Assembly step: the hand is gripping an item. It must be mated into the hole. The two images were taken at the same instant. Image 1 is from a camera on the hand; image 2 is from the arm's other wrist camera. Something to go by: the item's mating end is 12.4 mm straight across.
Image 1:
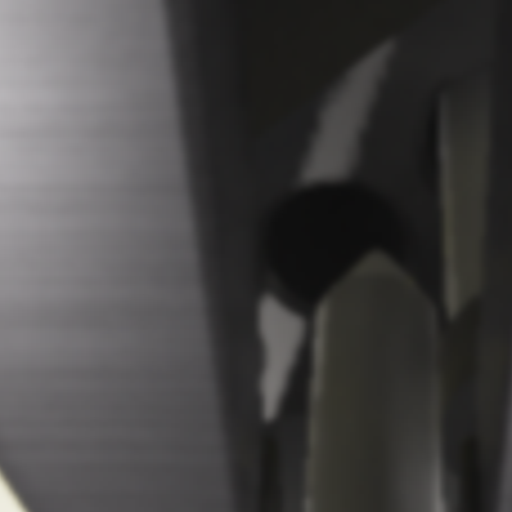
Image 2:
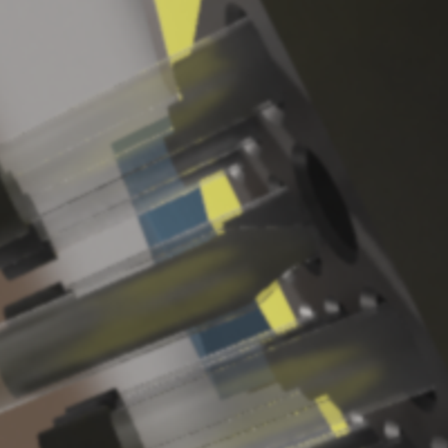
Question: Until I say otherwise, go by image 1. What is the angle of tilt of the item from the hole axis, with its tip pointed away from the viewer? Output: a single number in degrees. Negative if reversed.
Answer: -1
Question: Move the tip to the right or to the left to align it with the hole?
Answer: left
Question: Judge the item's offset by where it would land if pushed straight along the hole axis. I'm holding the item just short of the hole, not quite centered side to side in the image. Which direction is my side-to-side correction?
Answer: Leftward.
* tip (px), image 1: [377, 264]
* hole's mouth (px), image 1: [336, 254]
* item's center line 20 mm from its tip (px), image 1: [375, 378]
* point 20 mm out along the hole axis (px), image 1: [332, 364]
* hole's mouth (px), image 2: [323, 203]
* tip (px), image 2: [317, 235]
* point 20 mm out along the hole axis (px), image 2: [179, 267]
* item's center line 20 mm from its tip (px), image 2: [177, 294]
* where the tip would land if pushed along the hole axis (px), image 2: [330, 229]
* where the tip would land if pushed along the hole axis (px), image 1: [377, 256]
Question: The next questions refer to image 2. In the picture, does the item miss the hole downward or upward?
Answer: It misses downward in the picture.
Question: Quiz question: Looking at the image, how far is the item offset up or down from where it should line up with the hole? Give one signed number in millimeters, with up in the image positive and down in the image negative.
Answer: -3.6 mm
